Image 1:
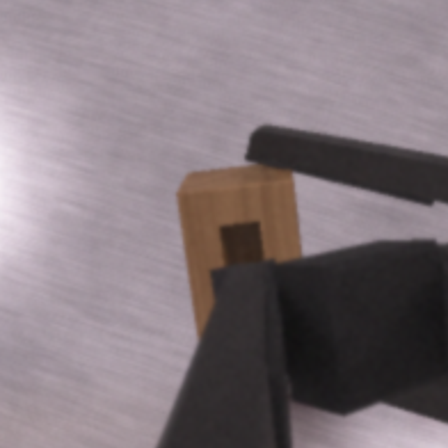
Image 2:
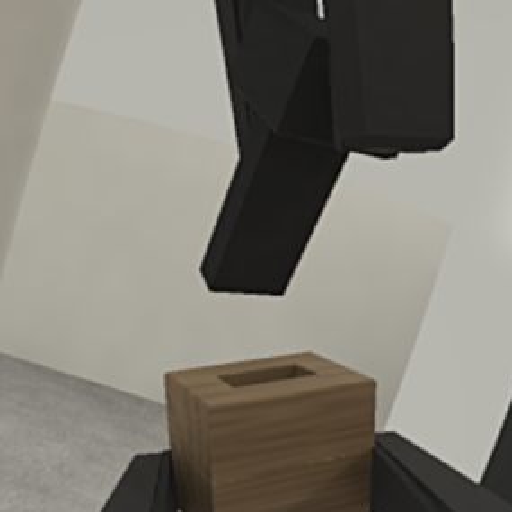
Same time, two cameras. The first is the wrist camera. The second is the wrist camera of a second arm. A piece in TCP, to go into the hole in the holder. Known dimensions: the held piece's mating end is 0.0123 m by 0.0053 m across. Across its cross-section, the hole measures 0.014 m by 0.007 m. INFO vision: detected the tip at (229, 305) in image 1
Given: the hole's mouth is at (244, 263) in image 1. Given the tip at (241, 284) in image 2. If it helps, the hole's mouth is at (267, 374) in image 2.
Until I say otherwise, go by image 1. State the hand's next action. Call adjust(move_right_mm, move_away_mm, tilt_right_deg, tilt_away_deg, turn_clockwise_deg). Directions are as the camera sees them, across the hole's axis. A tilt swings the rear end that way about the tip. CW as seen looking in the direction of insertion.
adjust(1.9, -3.1, -29, 17, -1)

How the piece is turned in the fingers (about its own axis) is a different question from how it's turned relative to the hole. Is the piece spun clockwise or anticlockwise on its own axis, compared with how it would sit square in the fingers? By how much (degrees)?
anticlockwise, 3°
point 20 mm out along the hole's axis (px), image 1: (242, 298)
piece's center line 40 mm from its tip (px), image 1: (397, 325)
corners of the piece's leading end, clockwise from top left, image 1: (208, 269), (238, 263), (250, 339), (221, 347)
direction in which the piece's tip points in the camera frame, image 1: [-0.53, -0.01, 0.85]
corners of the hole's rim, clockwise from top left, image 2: (216, 375), (296, 363), (317, 374), (234, 387)
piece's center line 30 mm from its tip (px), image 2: (315, 104)
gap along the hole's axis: 14 mm
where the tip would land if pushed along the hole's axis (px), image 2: (244, 373)
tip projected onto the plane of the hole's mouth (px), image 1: (232, 279)

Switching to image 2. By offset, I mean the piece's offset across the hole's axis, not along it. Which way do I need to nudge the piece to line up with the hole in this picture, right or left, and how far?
Right, 3 mm
